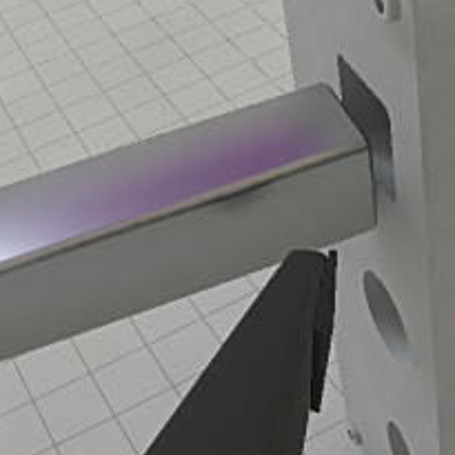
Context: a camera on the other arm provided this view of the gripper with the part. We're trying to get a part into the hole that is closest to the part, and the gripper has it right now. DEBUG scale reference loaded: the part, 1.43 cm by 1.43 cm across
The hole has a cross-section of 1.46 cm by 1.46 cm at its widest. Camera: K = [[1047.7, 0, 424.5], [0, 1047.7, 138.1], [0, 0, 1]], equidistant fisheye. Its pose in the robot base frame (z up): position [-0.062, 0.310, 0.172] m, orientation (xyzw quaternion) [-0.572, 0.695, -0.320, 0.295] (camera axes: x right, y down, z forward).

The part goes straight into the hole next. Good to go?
Not yet. Move the part 2.4 mm toward the top of the picture and 2.3 mm toward the viewer. Then push it straight in.

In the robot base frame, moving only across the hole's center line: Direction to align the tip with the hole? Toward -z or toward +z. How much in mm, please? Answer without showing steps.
3.3 mm +z

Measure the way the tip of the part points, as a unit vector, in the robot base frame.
[0.28, -0.96, 0.00]

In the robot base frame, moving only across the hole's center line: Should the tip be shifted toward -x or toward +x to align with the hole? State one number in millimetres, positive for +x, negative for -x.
-0.2

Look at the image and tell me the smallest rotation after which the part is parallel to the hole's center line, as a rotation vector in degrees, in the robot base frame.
[0, 0, 2]
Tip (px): [352, 153]
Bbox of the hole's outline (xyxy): [335, 49, 397, 207]
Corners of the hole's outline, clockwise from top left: [335, 49], [389, 110], [397, 207], [346, 142]
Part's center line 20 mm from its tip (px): [198, 206]
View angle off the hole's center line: 72.6°
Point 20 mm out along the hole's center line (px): [211, 183]
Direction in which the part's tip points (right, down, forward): [0.90, -0.31, 0.32]
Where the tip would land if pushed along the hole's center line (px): [367, 148]
